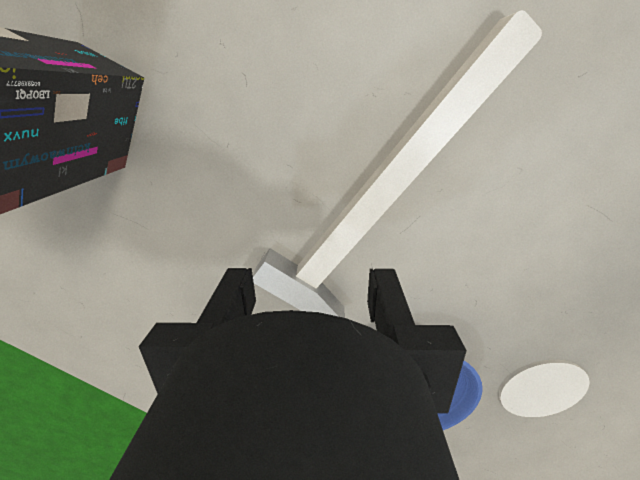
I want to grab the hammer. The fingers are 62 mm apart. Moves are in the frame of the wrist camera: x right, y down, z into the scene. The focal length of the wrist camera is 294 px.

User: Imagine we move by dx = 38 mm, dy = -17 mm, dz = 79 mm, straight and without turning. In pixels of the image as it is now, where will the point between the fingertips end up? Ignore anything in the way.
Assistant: [360, 249]

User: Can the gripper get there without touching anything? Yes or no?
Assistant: No
